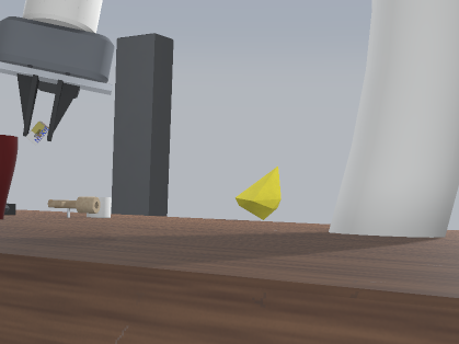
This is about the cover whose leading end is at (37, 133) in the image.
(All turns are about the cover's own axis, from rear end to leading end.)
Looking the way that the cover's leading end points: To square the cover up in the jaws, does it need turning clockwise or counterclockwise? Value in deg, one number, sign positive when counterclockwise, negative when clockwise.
-29

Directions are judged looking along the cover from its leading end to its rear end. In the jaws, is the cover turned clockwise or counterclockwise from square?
clockwise

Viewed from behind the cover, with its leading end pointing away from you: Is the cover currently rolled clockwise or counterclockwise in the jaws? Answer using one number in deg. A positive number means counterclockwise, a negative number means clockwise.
29
